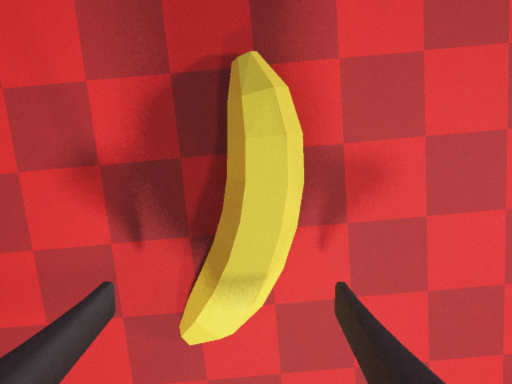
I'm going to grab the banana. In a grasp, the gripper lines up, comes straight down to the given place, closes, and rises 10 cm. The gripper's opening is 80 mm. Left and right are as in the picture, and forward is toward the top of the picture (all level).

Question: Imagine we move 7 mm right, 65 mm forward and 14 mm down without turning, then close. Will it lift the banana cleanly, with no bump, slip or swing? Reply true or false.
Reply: false
